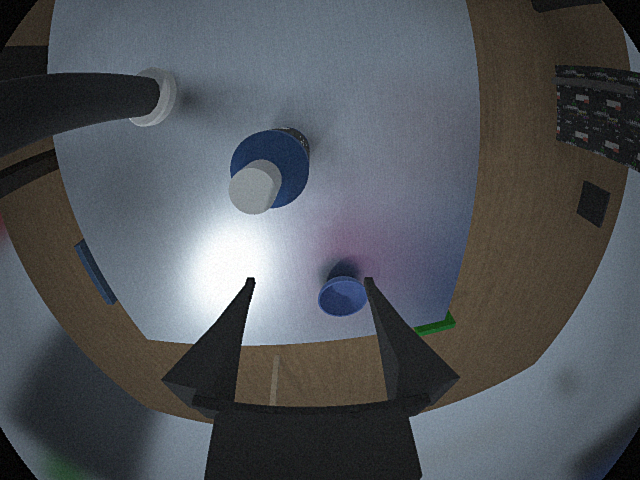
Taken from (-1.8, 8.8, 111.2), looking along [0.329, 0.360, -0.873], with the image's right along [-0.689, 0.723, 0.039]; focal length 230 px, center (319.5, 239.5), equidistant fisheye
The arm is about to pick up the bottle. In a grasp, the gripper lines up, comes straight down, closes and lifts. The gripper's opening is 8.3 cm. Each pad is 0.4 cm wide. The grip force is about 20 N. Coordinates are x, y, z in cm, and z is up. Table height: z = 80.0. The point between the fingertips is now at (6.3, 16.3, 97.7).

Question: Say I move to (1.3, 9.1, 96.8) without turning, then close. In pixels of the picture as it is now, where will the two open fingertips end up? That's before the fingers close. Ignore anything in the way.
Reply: (217, 166) and (345, 163)

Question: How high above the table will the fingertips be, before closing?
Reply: 16.8 cm

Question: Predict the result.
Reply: It slips out as the fingers close.
